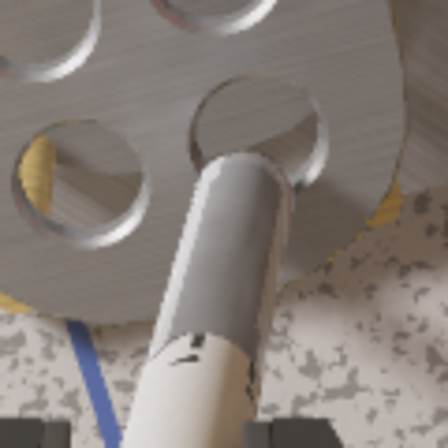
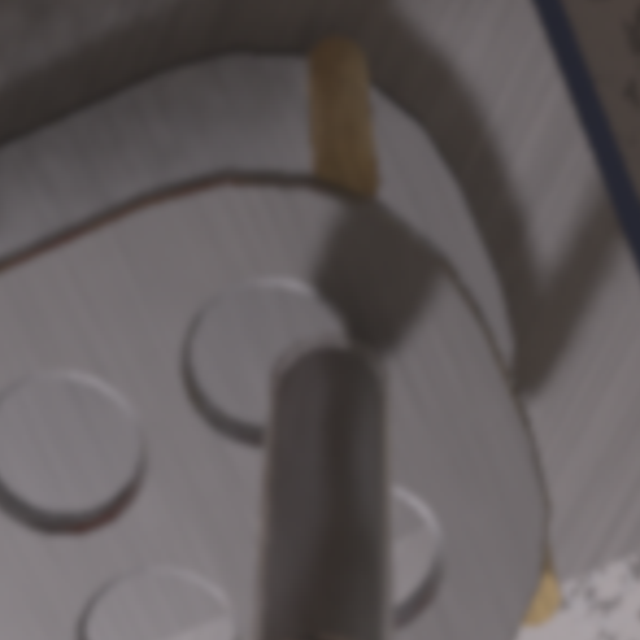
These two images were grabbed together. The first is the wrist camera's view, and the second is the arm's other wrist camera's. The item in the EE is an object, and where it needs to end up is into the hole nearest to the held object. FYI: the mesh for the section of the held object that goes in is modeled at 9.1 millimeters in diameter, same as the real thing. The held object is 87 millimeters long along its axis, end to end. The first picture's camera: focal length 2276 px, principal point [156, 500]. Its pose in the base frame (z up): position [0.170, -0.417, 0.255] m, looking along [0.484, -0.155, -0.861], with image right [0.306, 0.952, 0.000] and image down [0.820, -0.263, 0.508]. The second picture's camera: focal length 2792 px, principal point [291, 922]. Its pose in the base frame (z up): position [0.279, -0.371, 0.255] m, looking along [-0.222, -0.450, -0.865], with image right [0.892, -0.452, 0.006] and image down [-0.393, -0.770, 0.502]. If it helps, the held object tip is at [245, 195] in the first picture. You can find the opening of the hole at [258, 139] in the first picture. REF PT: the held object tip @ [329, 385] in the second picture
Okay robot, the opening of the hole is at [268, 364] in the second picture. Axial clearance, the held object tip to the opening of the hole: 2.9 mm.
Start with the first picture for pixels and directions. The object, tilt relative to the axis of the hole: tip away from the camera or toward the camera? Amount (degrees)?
Away, 4°
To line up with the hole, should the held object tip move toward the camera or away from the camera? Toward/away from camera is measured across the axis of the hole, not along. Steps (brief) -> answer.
The first picture: tip at [245, 195], hole at [258, 139]
The second picture: tip at [329, 385], hole at [268, 364]
Let g be the gap along the axis, d the offset away from the first picture's camera, and s the offset to the right in the first picture
s ≈ -1.7 mm
In the first picture it looks 4.9 mm out along the axis: 0.37 g + 0.93 d + 0.01 s = 4.9
In the second picture it looks 1.4 mm out along the axis: 0.32 g - 0.26 d - 0.91 s = 1.4
Solving: g = 2.9 mm, d = 4.1 mm
Answer: Toward
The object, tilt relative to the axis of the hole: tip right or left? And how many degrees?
Right, 6°
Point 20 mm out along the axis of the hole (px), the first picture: [267, 226]
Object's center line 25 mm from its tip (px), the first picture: [221, 298]
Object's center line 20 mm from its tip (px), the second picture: [325, 517]
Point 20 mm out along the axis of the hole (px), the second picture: [268, 461]
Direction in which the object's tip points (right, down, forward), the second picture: [0.03, -0.60, 0.80]
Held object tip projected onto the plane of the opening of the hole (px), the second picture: [329, 372]
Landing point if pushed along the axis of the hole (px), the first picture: [244, 183]
